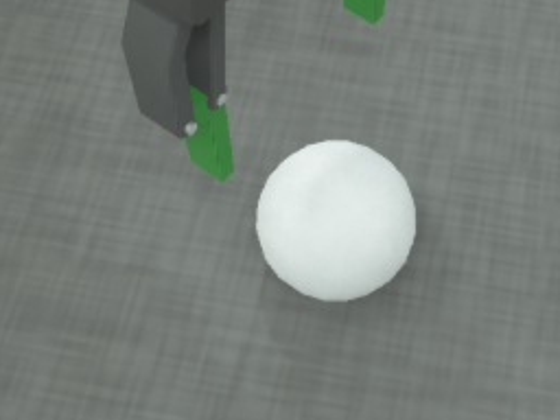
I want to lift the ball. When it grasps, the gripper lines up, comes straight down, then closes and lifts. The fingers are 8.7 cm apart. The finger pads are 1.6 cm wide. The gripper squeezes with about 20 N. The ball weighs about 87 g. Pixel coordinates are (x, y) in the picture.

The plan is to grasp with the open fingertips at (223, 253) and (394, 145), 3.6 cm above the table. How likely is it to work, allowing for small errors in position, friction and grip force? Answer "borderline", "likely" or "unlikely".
likely
